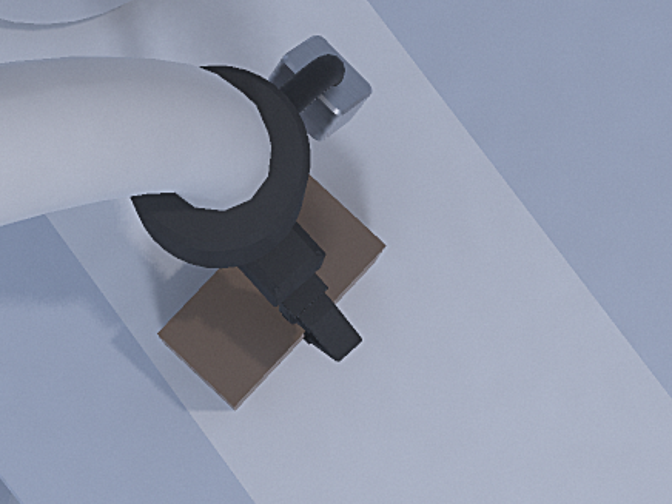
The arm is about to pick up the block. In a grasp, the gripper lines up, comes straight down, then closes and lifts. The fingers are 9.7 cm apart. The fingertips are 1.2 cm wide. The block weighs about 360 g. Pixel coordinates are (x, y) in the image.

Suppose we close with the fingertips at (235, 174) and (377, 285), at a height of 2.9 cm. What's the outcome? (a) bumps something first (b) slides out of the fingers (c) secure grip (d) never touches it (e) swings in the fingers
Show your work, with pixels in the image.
Way in: clear.
The fingers overlap it by 3.6 cm from their tips.
Width at the pads: 5.3 cm
Once gripped, the pads press on it head-on.
Weight: about 360 g
Center of mass: (270, 296), 4.1 cm horizontally from the middle of where it's gripped
The pads can hold that.
Answer: c
